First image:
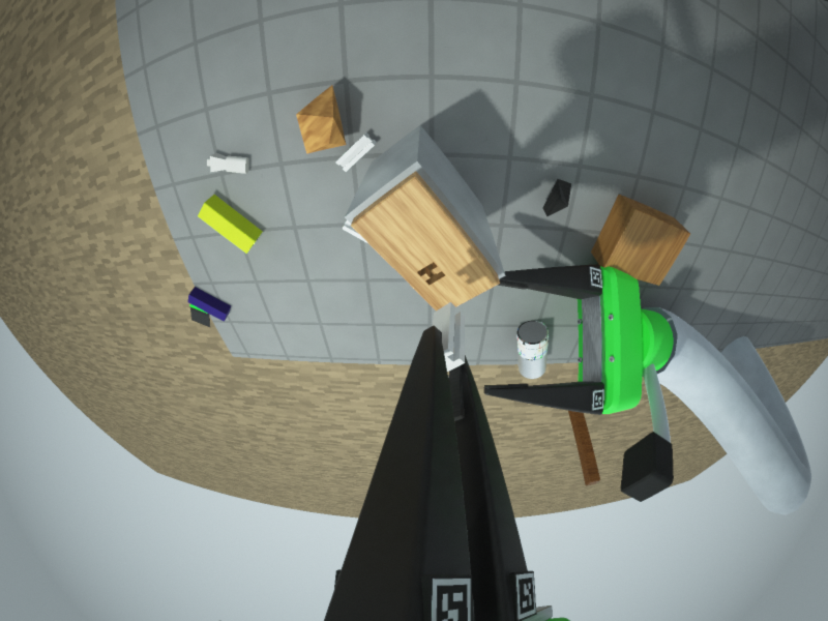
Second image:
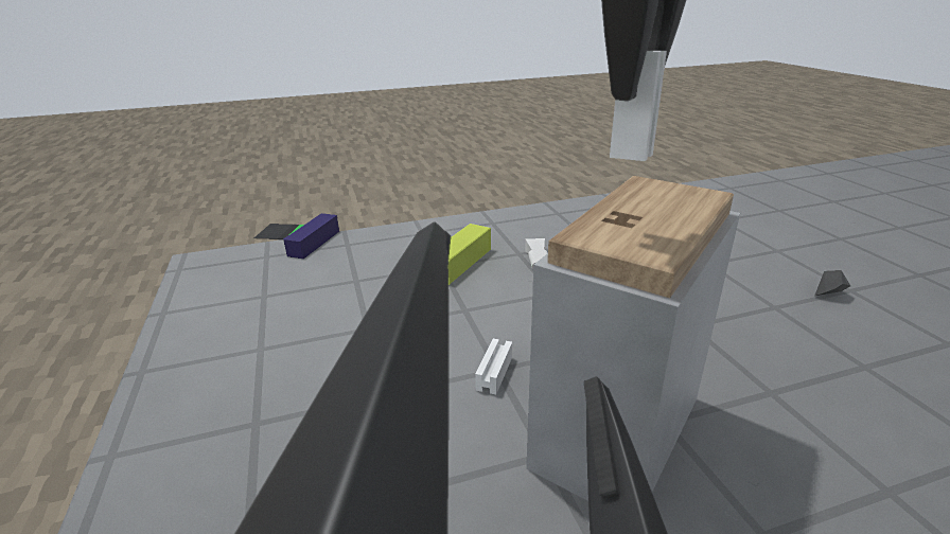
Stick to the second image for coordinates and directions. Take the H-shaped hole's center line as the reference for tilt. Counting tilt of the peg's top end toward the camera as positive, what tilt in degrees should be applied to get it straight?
6°
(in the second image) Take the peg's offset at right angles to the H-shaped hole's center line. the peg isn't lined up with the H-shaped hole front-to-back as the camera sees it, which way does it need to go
back, away from the camera
